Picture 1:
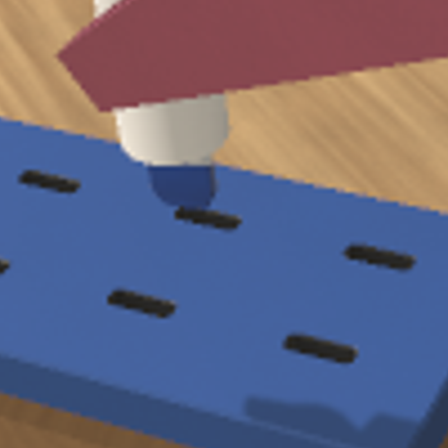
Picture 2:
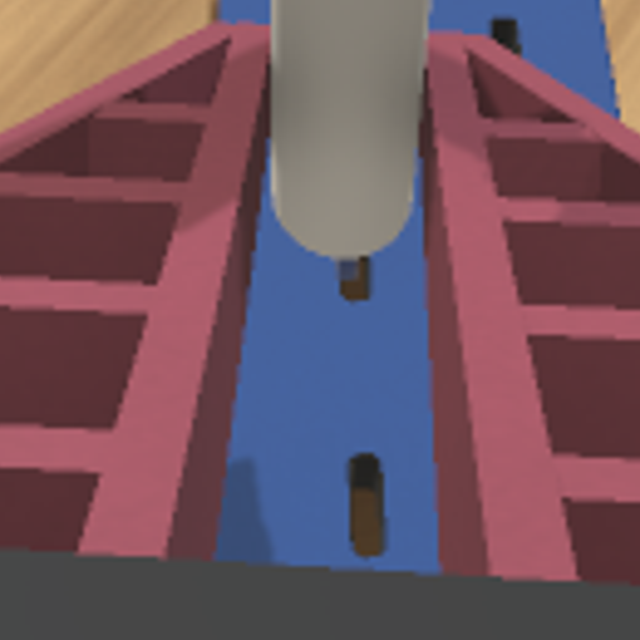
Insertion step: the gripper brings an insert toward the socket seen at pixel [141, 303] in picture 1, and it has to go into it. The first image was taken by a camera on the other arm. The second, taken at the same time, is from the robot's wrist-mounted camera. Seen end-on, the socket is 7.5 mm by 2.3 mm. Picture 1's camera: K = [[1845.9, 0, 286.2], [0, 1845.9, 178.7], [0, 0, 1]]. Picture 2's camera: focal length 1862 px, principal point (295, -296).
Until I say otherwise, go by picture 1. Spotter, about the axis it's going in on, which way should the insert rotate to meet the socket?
Clockwise
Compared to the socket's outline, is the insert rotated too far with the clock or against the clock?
against
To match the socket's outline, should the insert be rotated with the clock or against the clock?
with
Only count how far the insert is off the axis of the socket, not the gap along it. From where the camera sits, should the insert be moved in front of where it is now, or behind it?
behind
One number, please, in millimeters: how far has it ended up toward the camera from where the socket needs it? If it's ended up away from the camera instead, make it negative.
+6.8 mm
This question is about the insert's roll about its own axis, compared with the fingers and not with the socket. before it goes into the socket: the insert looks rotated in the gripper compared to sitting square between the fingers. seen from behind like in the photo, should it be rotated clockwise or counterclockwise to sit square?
clockwise
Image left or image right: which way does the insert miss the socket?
Image right
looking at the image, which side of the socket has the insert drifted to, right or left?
right
